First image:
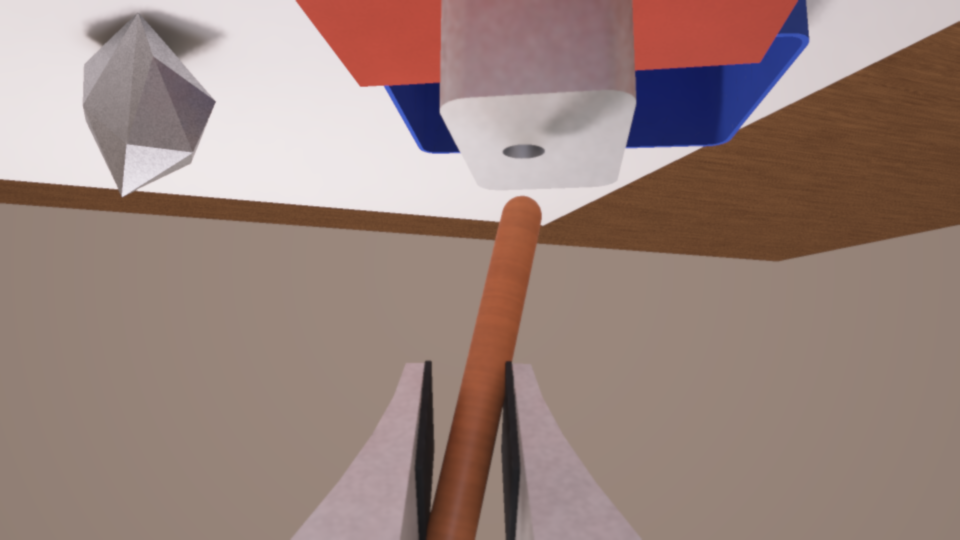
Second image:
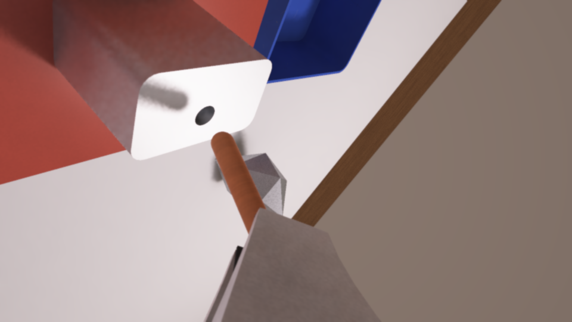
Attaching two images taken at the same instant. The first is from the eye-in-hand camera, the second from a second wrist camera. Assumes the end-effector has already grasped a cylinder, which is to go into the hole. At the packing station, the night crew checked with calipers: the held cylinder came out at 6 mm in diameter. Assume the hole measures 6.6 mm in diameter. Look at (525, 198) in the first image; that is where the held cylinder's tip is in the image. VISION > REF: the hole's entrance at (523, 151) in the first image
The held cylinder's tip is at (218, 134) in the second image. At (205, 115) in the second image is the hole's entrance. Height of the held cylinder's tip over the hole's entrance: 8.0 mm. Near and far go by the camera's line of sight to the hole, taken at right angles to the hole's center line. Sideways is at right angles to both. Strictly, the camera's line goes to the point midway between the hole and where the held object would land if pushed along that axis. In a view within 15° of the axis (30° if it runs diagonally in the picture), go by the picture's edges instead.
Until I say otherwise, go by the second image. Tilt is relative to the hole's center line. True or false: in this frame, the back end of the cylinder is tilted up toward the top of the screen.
False
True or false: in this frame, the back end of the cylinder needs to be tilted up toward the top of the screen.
True
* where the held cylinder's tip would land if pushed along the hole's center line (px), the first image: (525, 147)
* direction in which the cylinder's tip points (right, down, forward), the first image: [0.22, -0.90, 0.38]
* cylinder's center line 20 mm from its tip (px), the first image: (497, 323)
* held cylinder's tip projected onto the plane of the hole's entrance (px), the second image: (200, 116)
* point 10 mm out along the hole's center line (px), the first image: (524, 214)
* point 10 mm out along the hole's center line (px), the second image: (228, 138)
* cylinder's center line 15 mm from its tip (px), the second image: (239, 182)
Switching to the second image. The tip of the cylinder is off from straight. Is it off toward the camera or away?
away
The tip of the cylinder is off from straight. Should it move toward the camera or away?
toward
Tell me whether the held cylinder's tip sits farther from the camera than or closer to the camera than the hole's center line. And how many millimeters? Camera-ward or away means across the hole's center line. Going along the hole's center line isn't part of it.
1.5 mm closer
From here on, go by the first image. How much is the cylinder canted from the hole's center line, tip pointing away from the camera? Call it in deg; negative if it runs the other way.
15
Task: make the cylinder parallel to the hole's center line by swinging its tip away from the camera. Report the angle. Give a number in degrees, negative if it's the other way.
-15
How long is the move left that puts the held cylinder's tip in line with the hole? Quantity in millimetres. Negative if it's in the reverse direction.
0.2
